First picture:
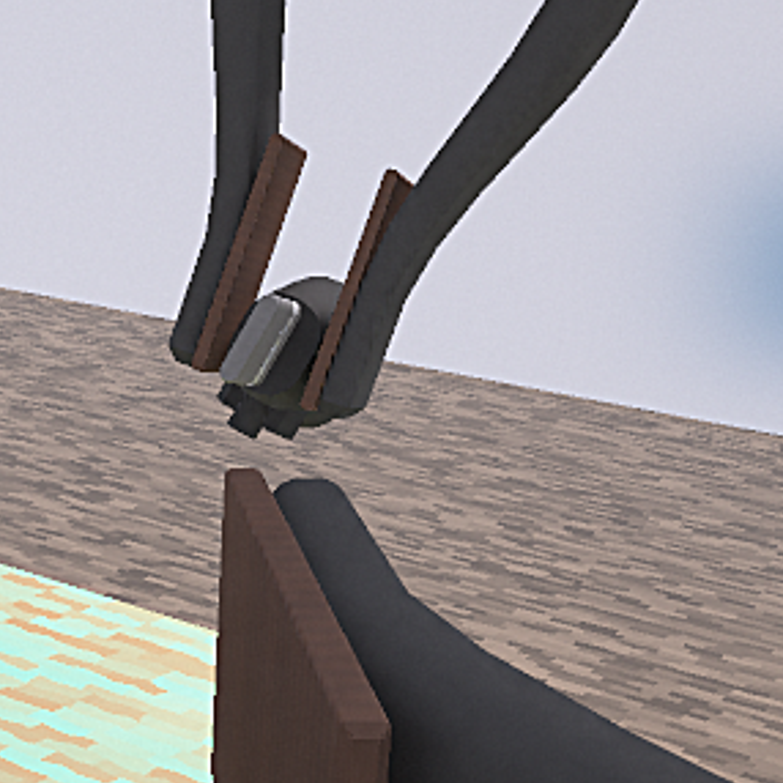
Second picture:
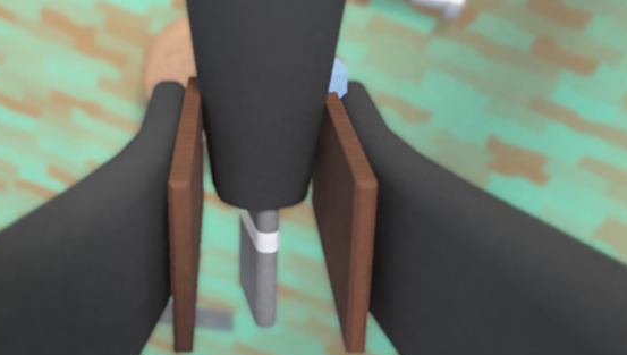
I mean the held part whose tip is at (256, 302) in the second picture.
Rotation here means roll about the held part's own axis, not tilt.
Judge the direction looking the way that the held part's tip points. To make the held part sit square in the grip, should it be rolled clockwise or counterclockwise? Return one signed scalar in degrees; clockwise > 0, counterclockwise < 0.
11

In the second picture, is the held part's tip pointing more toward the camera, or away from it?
away

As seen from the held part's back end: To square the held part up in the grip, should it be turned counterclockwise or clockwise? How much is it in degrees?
clockwise, 11°

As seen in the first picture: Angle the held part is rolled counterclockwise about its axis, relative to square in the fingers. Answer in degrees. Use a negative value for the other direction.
-11
